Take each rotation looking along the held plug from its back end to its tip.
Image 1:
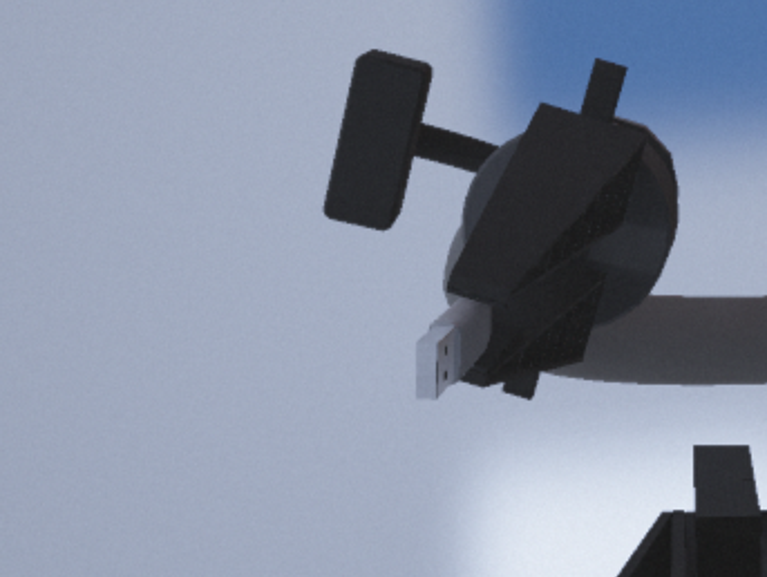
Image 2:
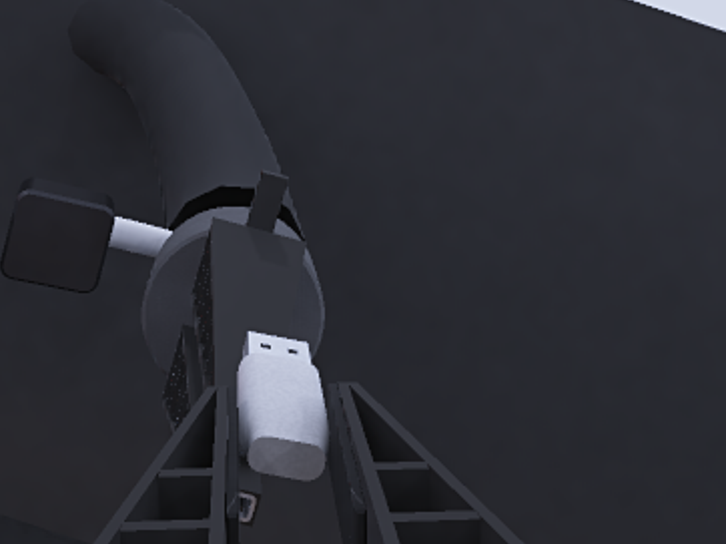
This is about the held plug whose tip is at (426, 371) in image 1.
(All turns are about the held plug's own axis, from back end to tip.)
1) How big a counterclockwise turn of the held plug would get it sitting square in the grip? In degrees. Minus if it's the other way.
+13
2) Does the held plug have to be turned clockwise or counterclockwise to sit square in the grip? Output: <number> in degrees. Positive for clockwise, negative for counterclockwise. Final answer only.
-13
